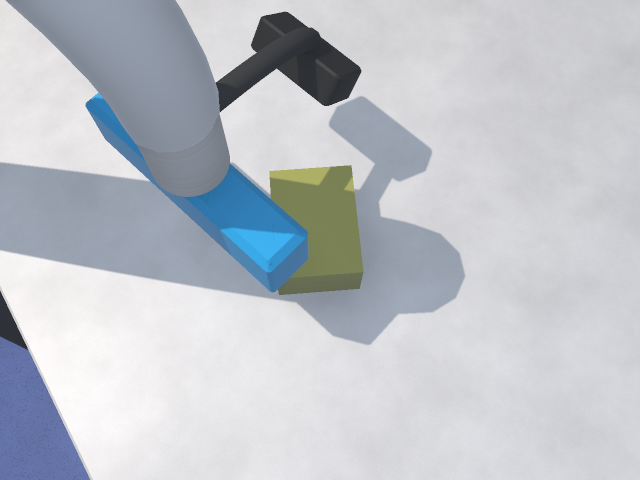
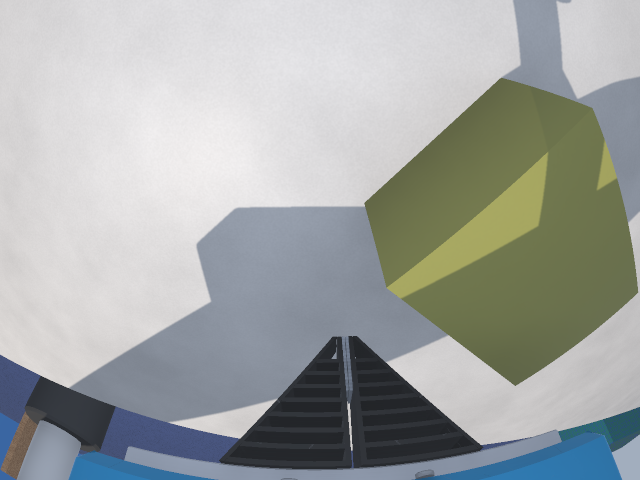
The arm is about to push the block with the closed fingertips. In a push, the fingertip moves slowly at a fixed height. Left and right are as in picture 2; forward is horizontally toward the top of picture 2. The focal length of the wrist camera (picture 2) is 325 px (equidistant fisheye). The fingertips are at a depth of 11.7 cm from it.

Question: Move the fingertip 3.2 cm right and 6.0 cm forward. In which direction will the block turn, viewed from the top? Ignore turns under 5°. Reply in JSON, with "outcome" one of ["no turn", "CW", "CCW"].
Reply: {"outcome": "CW"}

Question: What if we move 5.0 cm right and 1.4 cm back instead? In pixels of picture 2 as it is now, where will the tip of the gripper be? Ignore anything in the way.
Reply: [456, 357]

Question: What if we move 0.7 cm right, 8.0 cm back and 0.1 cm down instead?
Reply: [349, 426]

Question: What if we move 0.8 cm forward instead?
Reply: [344, 330]
